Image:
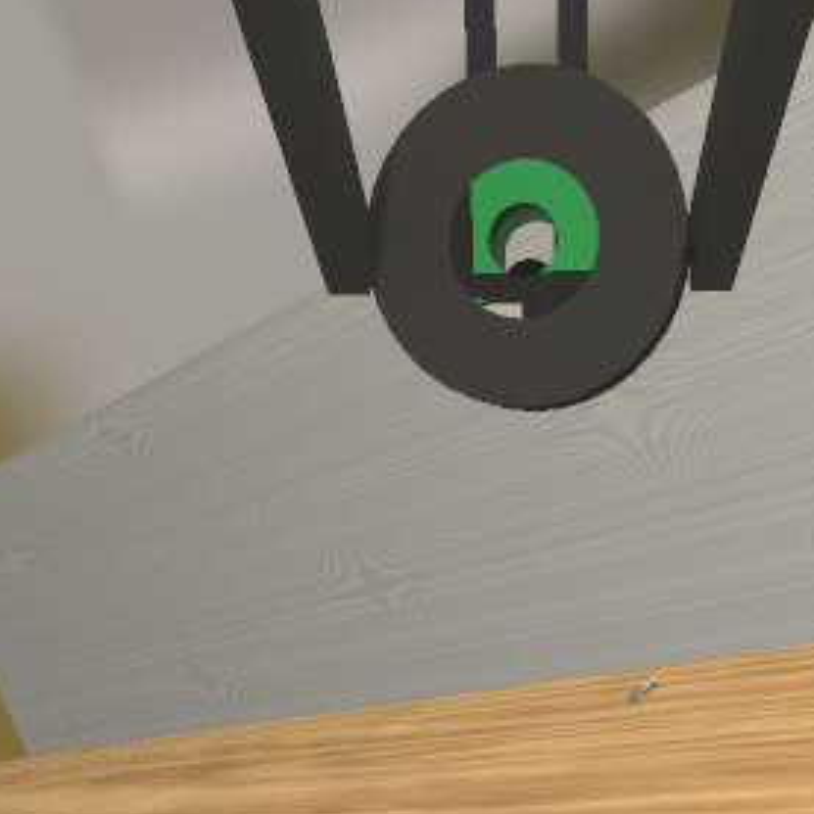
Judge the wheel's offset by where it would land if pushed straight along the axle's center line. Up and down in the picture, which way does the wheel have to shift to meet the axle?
Down
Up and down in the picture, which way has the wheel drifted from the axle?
Up
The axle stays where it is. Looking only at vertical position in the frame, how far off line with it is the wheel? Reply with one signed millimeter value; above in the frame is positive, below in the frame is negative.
+3.3 mm
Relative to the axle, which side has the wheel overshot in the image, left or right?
Right
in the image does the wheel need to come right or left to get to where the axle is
left
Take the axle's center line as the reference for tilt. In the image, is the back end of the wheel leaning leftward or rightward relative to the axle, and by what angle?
Leftward, 9°
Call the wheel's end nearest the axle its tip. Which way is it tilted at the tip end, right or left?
right
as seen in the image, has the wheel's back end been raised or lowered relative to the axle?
it's been raised.
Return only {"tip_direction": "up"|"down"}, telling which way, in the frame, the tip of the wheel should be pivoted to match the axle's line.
{"tip_direction": "up"}
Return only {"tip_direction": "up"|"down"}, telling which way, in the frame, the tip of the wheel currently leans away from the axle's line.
{"tip_direction": "down"}
